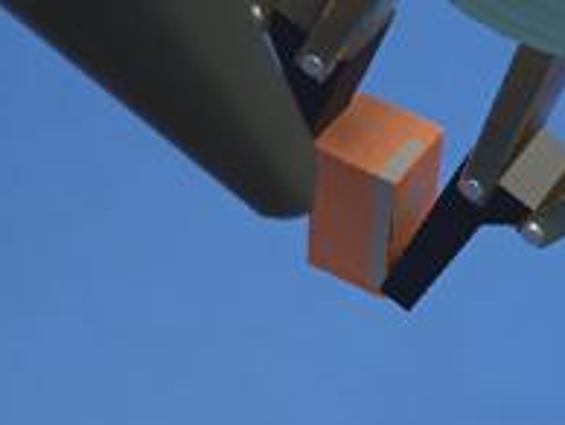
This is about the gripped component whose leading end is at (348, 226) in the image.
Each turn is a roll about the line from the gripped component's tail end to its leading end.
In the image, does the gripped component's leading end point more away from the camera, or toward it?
toward

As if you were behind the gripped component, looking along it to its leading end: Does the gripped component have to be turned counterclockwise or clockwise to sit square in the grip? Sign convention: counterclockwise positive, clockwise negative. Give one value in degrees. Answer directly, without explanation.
18.5
